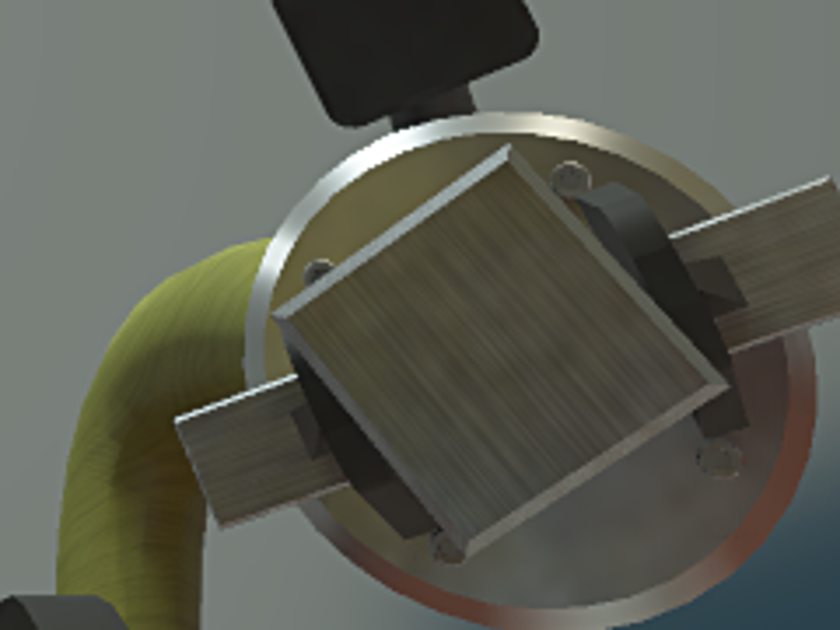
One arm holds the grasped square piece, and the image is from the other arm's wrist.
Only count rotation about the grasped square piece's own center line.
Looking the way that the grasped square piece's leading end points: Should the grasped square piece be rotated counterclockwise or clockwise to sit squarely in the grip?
counterclockwise

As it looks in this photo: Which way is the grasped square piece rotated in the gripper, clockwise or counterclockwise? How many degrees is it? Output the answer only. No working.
14 degrees counterclockwise

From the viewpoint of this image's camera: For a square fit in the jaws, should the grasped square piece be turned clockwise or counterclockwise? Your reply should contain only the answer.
clockwise

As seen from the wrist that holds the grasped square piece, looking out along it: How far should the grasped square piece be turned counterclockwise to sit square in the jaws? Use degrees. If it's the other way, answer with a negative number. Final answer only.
+14
